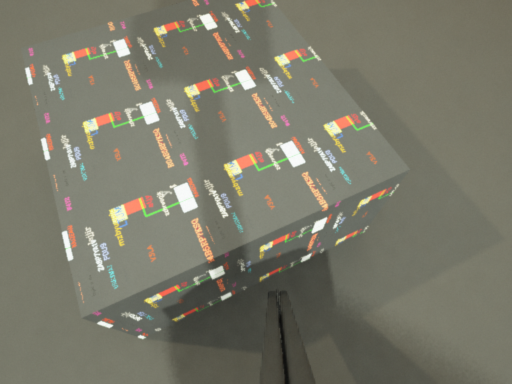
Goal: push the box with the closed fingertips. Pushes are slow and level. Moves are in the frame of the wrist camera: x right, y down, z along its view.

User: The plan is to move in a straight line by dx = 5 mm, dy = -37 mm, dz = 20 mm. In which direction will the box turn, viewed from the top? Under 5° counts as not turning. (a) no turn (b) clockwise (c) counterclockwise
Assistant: c
